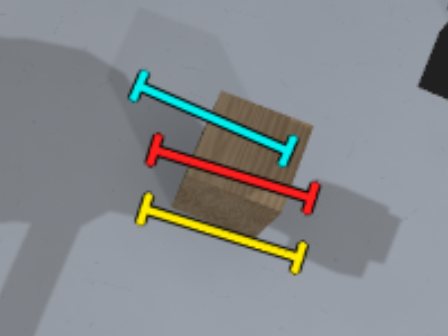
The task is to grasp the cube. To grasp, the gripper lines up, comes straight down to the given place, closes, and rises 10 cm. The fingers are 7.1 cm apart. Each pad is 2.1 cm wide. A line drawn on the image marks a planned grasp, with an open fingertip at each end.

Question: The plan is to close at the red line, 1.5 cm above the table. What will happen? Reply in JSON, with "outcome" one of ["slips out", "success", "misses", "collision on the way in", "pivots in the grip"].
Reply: {"outcome": "success"}
